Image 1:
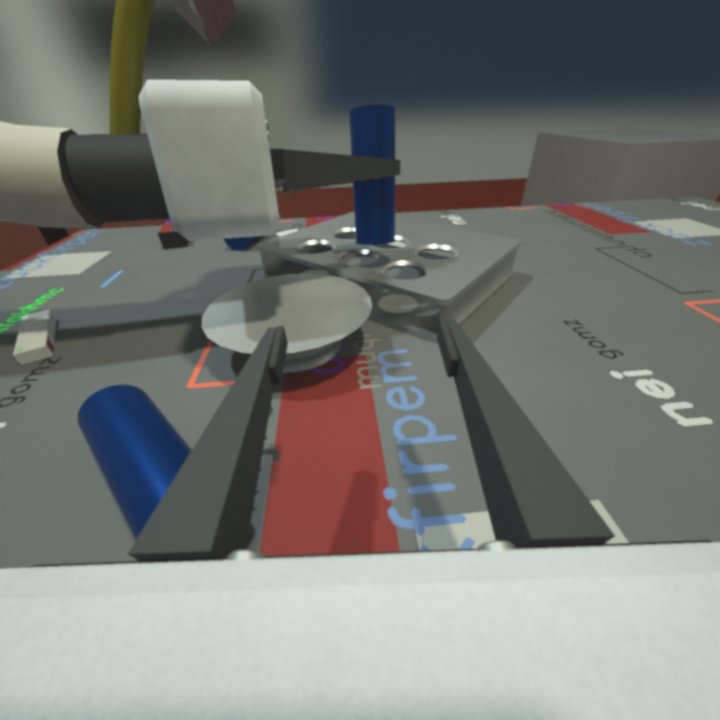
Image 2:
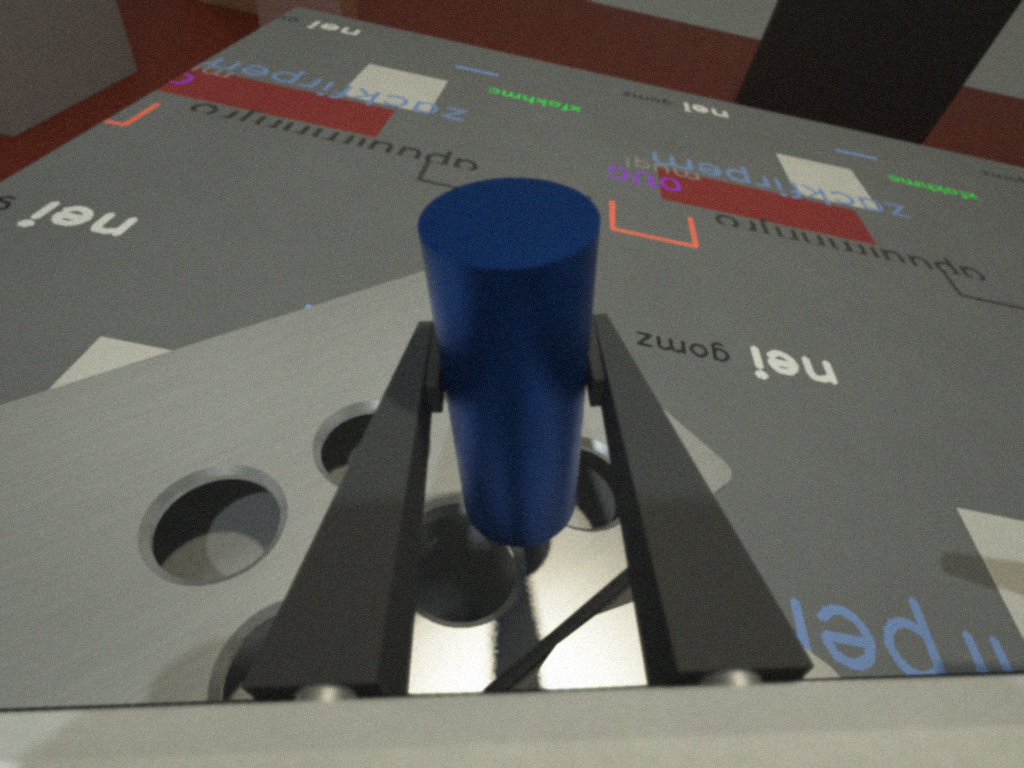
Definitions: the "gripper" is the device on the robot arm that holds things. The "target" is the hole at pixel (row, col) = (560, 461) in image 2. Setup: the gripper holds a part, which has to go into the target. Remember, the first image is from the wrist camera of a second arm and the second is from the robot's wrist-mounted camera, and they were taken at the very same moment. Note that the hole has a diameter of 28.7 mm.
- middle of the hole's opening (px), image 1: [356, 257]
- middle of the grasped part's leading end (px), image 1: [375, 242]
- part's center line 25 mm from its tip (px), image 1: [374, 202]
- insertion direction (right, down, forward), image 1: [0.03, 0.80, 0.61]
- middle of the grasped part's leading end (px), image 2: [519, 496]
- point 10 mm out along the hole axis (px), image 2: [465, 541]
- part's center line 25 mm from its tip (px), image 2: [517, 431]
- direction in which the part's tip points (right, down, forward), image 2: [0.03, 0.70, 0.71]
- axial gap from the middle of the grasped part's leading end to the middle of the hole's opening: 13.7 mm
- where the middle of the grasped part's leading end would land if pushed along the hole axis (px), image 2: [511, 523]
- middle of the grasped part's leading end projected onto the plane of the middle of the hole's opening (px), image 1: [375, 261]
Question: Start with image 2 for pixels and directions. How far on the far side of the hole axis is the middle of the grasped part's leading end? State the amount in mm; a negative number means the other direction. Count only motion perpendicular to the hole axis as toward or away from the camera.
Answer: +13.7
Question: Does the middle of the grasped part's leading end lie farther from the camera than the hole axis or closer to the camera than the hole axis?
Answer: farther
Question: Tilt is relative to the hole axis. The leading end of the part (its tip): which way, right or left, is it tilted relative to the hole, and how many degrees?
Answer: Right, 11.2°
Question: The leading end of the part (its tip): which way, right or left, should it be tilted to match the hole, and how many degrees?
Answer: Left, 11.2°
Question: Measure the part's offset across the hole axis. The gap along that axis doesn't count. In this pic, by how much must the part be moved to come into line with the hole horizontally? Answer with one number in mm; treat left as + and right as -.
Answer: +9.7 mm
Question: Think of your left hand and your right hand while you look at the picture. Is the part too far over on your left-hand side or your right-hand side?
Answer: It's too far over on the right-hand side.
